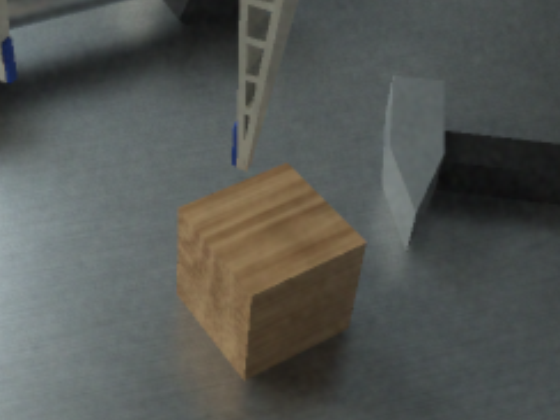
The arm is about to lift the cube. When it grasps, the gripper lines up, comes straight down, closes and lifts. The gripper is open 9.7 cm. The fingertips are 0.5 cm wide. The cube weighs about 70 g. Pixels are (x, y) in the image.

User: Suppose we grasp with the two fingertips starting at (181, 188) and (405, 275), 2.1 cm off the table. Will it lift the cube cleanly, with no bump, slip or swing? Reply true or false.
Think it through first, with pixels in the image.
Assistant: Way in: clear.
The fingers overlap it by 2.7 cm from their tips.
They meet a corner or a slope.
That's too steep for friction to hold.
Answer: false
